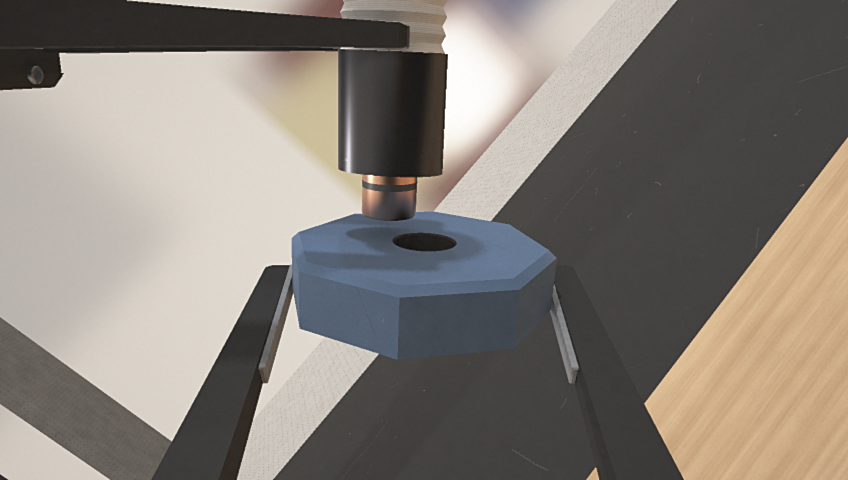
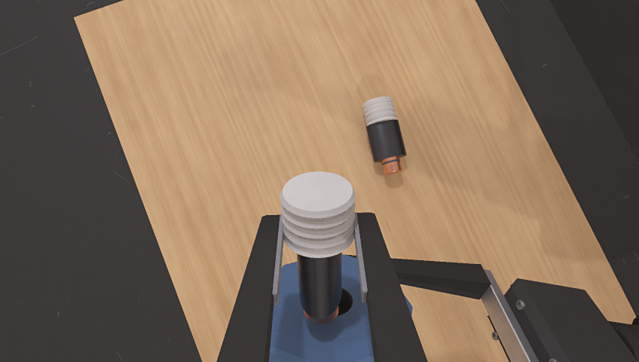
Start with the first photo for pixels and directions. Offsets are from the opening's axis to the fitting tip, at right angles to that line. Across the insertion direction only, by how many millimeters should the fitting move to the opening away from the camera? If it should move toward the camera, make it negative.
-6.5 mm

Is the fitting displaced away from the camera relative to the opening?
Yes

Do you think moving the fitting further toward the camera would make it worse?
No

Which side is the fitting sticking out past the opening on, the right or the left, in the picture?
left

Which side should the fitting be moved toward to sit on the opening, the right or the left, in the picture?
right
